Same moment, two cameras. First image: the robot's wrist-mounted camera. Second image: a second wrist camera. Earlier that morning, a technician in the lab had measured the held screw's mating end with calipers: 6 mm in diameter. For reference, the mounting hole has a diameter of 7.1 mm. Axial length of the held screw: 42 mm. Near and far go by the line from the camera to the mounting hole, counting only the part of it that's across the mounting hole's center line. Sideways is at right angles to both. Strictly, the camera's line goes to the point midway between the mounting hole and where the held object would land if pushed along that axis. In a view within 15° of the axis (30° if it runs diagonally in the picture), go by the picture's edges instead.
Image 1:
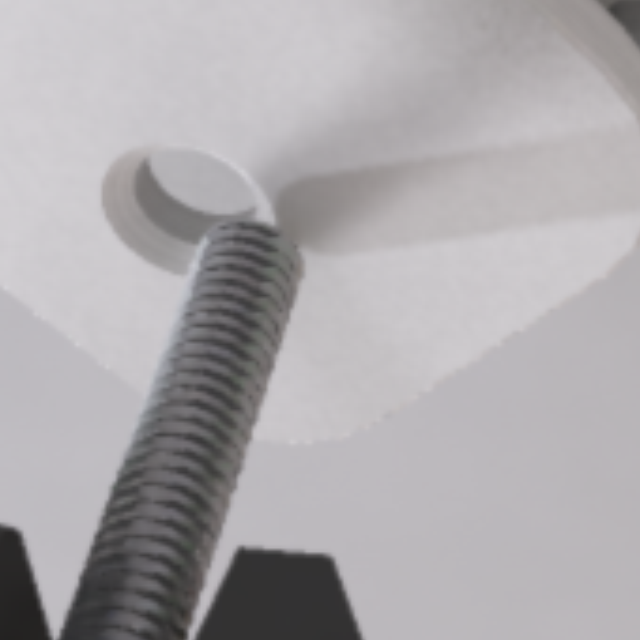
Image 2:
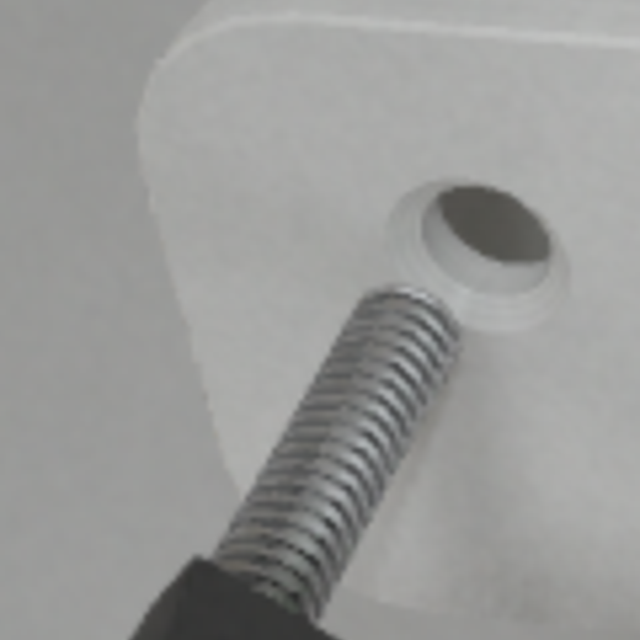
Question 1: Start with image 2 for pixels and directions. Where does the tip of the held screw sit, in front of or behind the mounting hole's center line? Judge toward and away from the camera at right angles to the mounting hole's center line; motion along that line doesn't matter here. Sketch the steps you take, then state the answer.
Image 2: leading end at (411, 324), mounting hole at (478, 258)
Image 1: leading end at (252, 255), mounting hole at (188, 213)
Let g be the gap along the axis, d the offset away from image 2's camera, and s the offset to the right in image 2
s ≈ -1.4 mm
In image 2 it looks 4.8 mm out along the axis: 0.66 g + 0.75 d = 4.8
In image 1 it looks 0.8 mm out along the axis: 0.68 g - 0.44 d - 0.59 s = 0.8
Solving: g = 2.6 mm, d = 4.1 mm
Answer: Behind

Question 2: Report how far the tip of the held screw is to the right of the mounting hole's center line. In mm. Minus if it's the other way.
-1.4

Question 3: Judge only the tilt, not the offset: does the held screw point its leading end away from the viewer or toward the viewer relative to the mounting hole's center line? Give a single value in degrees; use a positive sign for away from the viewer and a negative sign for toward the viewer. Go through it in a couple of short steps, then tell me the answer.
Leading end at (411, 324)
10 mm back along its center line: (342, 448)
If it were straight, that would be at (346, 444)
The difference has a component of 5.7 px away from the viewer
At about 13.9 px/mm, that's 5.7 / 13.9 = 0.4 mm
Its back end leans asin(0.4 / 10) = 2° that way, so its leading end points toward the viewer
Answer: -2
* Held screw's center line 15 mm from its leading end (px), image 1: (192, 434)
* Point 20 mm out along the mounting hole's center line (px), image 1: (84, 450)
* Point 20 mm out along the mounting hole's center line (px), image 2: (349, 503)
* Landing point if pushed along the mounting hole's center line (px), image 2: (427, 295)
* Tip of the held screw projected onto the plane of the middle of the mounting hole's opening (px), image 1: (264, 227)
